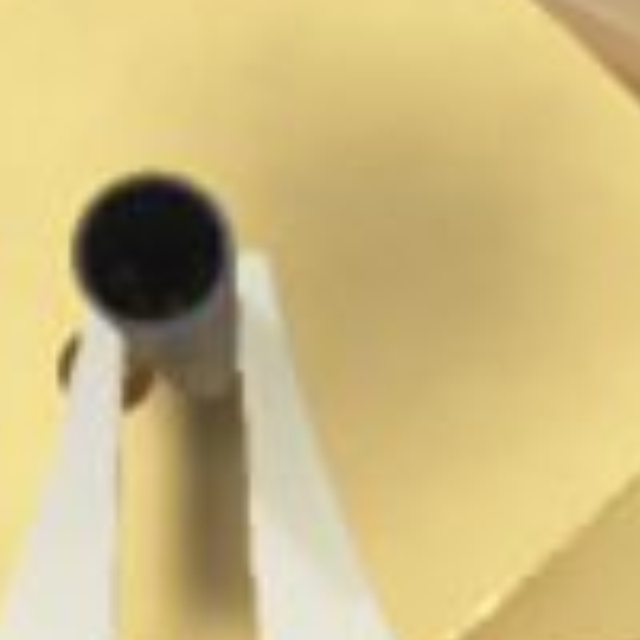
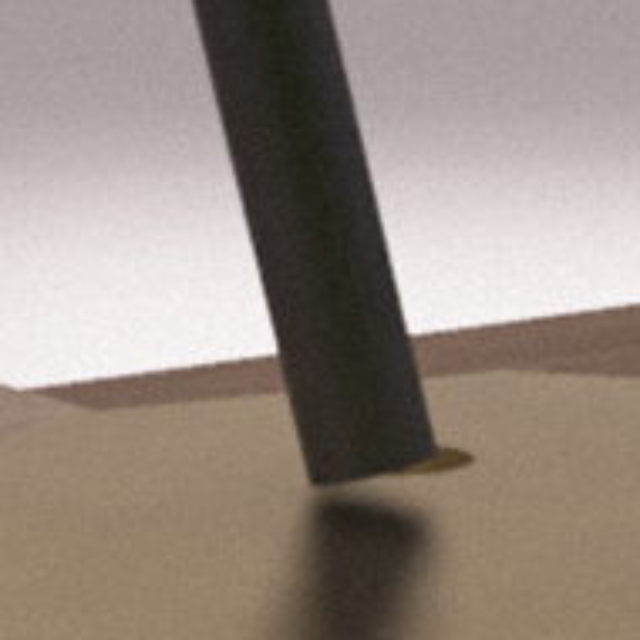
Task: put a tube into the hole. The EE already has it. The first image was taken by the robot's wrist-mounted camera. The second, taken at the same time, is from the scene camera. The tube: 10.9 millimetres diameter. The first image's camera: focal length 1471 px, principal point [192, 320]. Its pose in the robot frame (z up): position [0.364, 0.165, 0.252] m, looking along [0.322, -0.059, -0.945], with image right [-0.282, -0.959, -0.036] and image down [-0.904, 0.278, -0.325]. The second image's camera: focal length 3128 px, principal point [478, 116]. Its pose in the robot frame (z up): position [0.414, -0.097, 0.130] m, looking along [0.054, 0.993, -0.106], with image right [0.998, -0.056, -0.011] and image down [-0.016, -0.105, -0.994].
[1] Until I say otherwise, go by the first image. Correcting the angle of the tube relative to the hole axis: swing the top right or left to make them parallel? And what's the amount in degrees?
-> Right, 3 deg

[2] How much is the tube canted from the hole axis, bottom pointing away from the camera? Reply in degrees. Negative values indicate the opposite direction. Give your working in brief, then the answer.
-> Bottom at [199, 356]
50 mm back along its center line: [181, 316]
If it were straight, that would be at [183, 197]
The difference has a component of 110.9 px toward the camera
At about 9.9 px/mm, that's 110.9 / 9.9 = 11.2 mm
Its top leans asin(11.2 / 50) = 13° that way, so its bottom points away from the camera
Answer: 13
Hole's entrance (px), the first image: [107, 368]
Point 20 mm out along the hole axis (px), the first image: [91, 317]
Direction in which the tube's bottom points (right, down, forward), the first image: [0.04, 0.10, 0.99]
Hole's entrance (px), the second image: [399, 459]
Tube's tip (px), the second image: [373, 467]
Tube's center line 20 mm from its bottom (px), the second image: [315, 230]
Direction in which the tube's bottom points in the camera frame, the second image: [0.23, 0.97, 0.05]
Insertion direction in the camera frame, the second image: [0.01, 0.99, 0.11]
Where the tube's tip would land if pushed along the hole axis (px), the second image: [373, 490]
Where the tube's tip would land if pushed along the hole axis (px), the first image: [200, 361]
